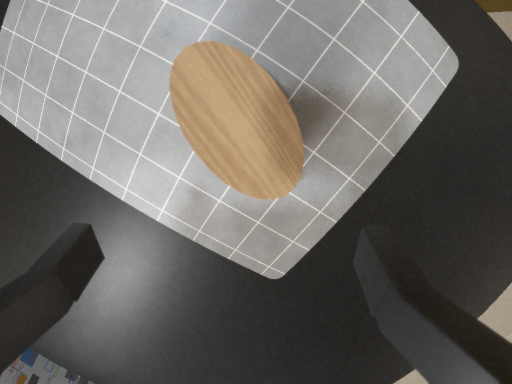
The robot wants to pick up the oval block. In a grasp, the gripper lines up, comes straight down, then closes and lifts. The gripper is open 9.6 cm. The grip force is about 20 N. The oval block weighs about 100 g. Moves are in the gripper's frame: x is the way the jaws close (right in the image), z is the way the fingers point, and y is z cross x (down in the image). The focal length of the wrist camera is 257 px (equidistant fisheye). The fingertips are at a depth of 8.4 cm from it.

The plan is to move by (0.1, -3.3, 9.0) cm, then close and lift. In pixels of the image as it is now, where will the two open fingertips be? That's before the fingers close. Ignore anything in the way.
(163, 110) and (318, 105)

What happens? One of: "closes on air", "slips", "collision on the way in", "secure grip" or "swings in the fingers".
secure grip

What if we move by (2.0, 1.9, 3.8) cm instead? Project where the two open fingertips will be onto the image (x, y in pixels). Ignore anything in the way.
(179, 226) and (365, 224)

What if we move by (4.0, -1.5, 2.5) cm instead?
(201, 176) and (425, 176)

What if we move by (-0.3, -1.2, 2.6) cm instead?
(113, 183) and (337, 180)

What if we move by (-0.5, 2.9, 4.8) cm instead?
(147, 230) and (313, 231)

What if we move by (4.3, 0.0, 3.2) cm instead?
(216, 200) and (415, 197)

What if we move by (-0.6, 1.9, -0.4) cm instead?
(99, 281) and (334, 291)

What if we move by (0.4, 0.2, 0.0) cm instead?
(108, 247) and (367, 249)

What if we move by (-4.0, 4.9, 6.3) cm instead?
(120, 238) and (252, 243)
